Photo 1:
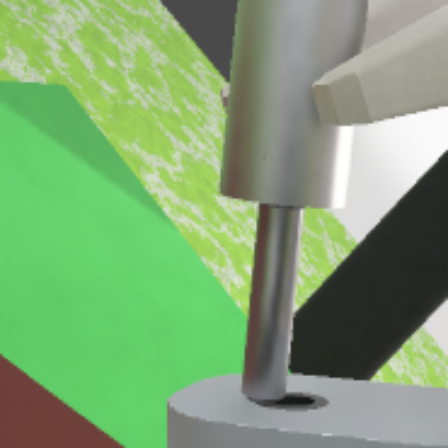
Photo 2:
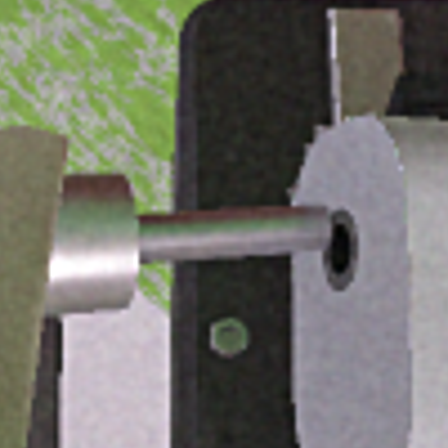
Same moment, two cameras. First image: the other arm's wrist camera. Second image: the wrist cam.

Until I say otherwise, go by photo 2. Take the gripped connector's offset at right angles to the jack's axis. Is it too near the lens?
No
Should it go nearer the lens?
Yes
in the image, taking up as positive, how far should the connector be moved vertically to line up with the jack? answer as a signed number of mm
-1.9 mm
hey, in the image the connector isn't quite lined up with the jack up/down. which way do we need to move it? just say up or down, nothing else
down
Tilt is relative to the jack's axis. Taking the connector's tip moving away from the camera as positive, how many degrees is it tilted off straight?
-3°
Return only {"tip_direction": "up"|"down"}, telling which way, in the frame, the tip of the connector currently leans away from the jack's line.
{"tip_direction": "up"}
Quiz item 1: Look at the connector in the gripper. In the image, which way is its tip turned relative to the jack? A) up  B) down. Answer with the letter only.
A
